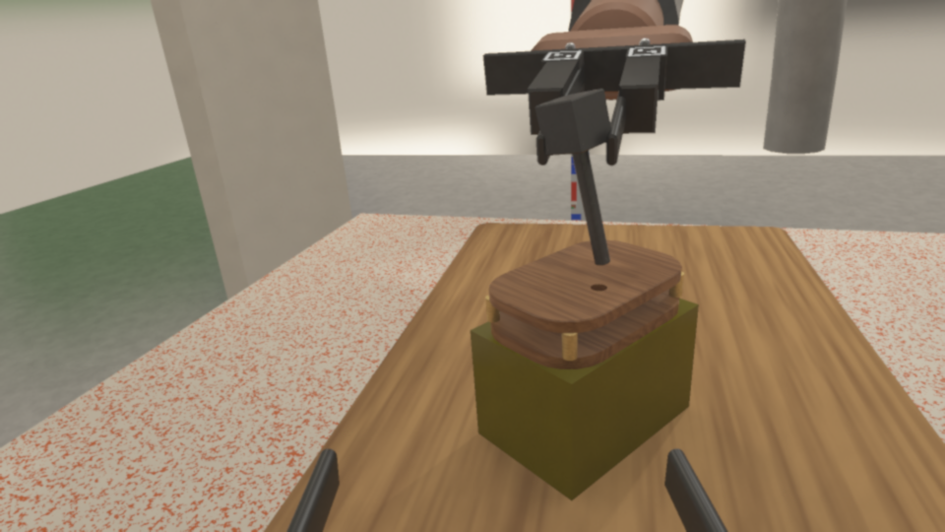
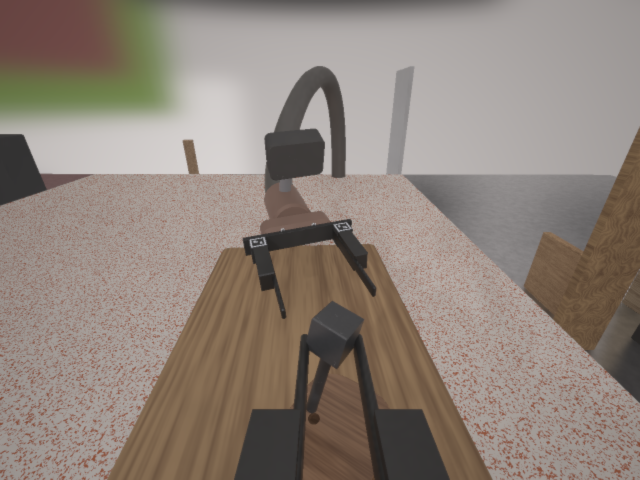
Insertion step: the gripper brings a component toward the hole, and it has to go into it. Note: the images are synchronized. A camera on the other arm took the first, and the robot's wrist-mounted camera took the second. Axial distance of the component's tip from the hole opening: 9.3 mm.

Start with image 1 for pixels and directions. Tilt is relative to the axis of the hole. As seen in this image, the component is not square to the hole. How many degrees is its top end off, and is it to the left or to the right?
12 degrees, to the left
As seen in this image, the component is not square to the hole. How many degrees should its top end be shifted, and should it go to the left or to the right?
12 degrees, to the right
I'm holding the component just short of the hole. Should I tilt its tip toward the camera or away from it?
Away from the camera.
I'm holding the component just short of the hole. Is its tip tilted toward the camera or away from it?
Toward the camera.
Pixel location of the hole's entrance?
[598, 287]
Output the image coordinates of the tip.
[602, 262]
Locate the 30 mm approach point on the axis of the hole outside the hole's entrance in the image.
[600, 206]
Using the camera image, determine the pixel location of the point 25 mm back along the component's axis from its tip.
[588, 194]
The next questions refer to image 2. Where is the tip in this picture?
[311, 408]
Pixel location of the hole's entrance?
[313, 418]
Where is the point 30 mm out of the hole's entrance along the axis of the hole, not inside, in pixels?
[313, 377]
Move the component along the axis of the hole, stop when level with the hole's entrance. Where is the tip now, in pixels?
[311, 420]
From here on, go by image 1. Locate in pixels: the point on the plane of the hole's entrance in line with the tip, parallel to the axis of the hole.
[602, 286]
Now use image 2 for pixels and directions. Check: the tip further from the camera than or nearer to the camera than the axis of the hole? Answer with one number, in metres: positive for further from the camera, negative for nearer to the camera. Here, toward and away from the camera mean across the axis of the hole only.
-0.0007
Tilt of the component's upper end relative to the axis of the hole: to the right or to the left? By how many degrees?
12° right
